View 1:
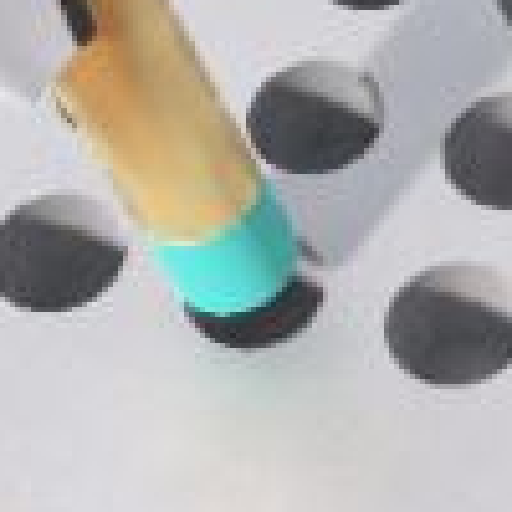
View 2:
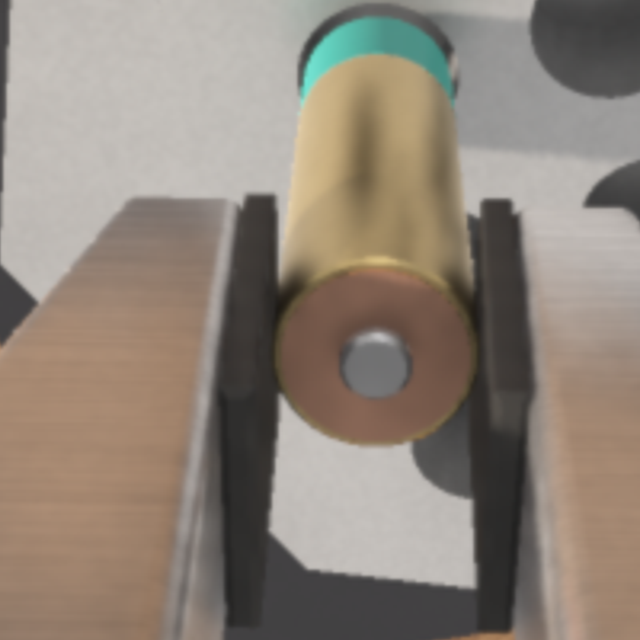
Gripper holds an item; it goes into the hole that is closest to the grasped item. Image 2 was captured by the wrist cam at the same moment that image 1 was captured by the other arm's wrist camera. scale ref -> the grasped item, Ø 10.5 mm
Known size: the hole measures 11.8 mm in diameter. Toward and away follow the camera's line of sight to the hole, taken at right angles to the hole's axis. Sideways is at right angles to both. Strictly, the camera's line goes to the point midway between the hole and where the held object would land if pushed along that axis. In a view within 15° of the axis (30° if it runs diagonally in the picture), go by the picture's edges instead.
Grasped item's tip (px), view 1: (239, 264)
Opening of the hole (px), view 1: (254, 287)
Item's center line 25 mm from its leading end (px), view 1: (114, 51)
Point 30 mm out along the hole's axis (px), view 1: (160, 56)
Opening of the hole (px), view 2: (378, 77)
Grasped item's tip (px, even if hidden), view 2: (377, 87)
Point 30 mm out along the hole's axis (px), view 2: (372, 307)
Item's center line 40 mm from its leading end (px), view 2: (376, 324)
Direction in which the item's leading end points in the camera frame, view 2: [0.00, -0.39, 0.92]
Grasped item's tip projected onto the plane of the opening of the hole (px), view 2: (378, 68)
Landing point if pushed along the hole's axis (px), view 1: (247, 284)
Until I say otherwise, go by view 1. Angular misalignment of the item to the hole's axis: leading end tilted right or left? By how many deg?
Right, 6°
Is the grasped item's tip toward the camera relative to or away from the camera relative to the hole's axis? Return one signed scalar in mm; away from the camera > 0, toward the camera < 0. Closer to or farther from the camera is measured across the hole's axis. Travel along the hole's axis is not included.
+0.6
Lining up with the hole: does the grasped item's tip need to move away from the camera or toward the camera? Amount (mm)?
Toward, 0.6 mm
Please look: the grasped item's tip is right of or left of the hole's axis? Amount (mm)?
Left, 0.5 mm
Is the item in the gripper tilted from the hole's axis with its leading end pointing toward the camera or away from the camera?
Toward
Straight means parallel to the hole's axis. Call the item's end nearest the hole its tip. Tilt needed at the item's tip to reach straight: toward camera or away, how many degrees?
Away, 8°
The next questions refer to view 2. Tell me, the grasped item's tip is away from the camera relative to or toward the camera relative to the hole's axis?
Toward
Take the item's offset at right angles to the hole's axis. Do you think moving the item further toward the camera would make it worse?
Yes
